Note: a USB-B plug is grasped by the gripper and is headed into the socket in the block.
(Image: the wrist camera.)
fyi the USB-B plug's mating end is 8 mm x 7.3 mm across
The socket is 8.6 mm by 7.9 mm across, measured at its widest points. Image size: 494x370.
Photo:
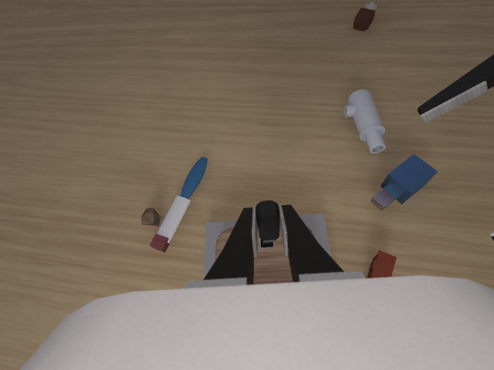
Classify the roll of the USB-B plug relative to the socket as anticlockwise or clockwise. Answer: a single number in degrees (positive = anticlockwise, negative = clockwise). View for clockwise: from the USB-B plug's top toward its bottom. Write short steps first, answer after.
Across its bottom, its midline runs from [263, 236] to [275, 236]
Matched to the socket, that would run from [263, 236] to [275, 236]
So it's rolled about 0°
Answer: 0

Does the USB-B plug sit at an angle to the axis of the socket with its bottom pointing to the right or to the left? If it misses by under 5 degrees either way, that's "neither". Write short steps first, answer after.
Bottom at [269, 236]
30 mm back along its center line: [268, 219]
If it were straight, that would be at [267, 219]
The difference has a component of 1.0 px to the right
At about 1.81 px/mm, that's 1.0 / 1.81 = 0.6 mm
Its top leans asin(0.6 / 30) = 1° that way, so its bottom points to the left
Answer: neither

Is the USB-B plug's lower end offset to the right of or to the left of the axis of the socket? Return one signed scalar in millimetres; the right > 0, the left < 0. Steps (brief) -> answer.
Bottom at [269, 236], socket at [266, 241]
Gap along the axis ≈ 15.4 mm
Pushed straight in, it lands at [270, 243]
Its miss has a component of 3.4 px to the right
Scale that way ≈ 1.44 px/mm
Offset = 3.4 / 1.44 = 2.4 mm
Answer: 2.4

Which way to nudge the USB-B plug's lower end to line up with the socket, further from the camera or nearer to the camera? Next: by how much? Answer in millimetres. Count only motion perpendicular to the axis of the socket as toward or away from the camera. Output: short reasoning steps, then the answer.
Bottom at [269, 236], socket at [266, 241]
Gap along the axis ≈ 15.4 mm
Pushed straight in, it lands at [270, 243]
Its miss has a component of 2.4 px nearer to the camera
Scale that way ≈ 1.41 px/mm
Offset = 2.4 / 1.41 = 1.7 mm
Answer: 1.7 mm further

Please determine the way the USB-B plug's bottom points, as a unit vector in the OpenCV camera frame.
[0.09, 0.47, 0.88]

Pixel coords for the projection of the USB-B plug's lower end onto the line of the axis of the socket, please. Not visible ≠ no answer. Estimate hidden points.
[265, 234]
